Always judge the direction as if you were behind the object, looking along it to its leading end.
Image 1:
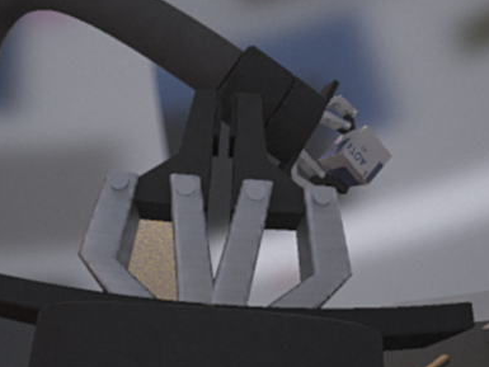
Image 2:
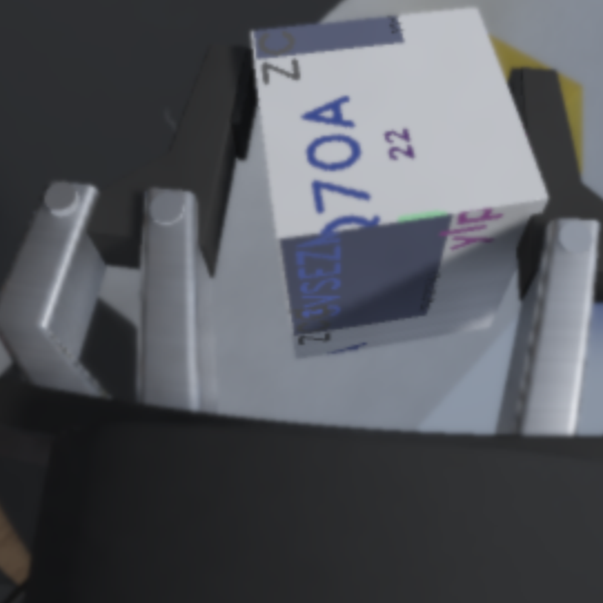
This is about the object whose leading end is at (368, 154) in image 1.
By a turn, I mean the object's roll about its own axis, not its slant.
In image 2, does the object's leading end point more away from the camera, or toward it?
Away

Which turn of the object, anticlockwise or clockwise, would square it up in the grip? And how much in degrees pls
Clockwise, 14.2°
